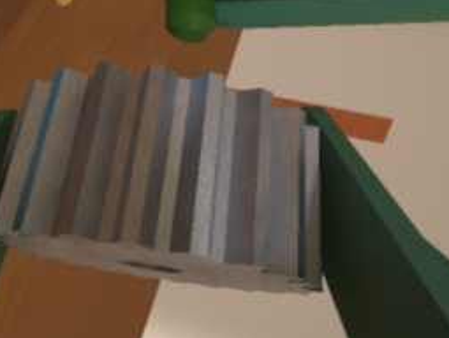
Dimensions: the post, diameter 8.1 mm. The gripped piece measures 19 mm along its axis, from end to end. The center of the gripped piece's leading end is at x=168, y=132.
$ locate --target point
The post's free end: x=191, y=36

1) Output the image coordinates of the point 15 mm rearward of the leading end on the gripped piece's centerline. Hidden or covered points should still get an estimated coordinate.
x=153, y=235

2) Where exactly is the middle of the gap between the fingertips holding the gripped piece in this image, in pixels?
x=158, y=136

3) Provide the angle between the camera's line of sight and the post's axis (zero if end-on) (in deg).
63°

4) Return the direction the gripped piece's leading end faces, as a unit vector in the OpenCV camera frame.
[0.15, -0.87, 0.47]

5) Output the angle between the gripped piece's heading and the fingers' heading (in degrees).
40°

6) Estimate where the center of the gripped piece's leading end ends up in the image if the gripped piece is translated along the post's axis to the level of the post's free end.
x=166, y=50

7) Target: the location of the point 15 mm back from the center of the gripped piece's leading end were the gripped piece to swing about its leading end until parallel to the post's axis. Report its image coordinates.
x=170, y=237

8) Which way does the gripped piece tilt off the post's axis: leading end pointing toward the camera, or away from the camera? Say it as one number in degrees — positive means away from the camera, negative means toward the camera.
4

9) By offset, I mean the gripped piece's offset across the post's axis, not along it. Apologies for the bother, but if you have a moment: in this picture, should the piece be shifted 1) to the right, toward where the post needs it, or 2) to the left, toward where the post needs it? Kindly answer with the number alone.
1

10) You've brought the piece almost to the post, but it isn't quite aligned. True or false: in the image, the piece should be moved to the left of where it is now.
False

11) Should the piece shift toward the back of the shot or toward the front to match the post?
Toward the front

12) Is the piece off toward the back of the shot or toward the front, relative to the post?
Toward the back

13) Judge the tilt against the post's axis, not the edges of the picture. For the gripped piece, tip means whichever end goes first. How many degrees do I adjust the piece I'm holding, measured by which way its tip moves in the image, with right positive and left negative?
-9°

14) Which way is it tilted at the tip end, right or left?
right
